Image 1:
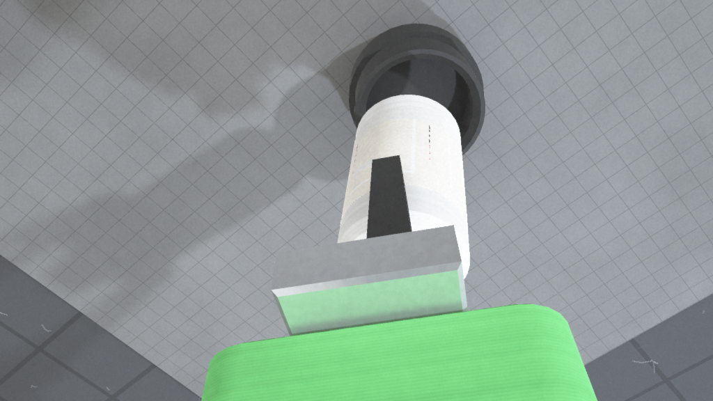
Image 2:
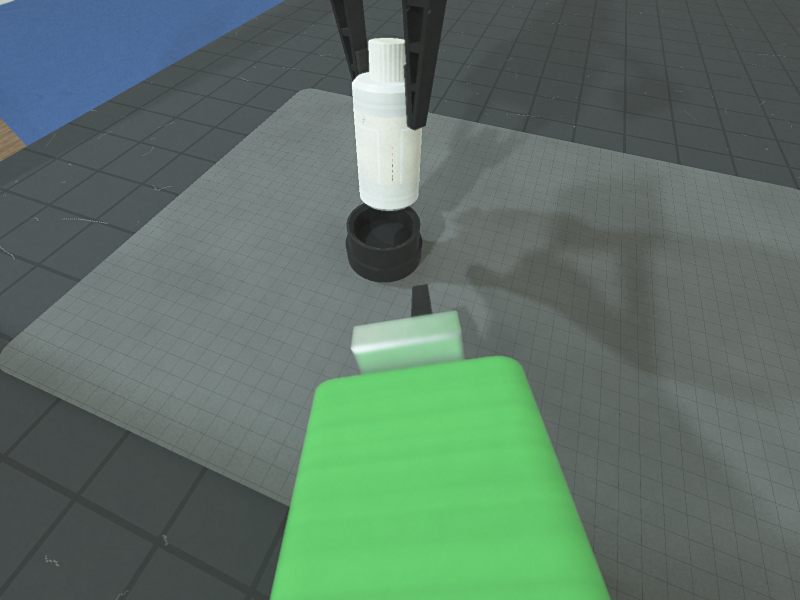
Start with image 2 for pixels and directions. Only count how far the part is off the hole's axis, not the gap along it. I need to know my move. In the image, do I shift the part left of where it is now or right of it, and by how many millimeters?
Left of it, 3.3 mm
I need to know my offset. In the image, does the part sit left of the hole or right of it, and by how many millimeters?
Right of it, 3.3 mm
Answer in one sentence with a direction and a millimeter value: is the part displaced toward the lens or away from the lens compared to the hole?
It is displaced 3.7 mm away from the lens.
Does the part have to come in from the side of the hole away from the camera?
Yes
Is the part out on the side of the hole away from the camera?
Yes
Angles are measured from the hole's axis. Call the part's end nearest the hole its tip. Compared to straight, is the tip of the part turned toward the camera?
Yes
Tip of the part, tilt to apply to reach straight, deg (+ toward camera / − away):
-11°
